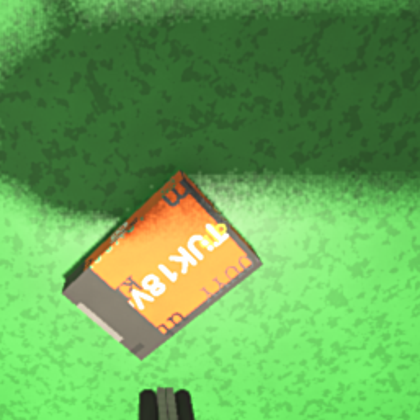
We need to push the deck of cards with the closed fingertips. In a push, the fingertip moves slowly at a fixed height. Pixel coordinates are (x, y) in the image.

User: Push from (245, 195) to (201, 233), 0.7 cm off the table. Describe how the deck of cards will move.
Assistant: It slides along with almost no turn.
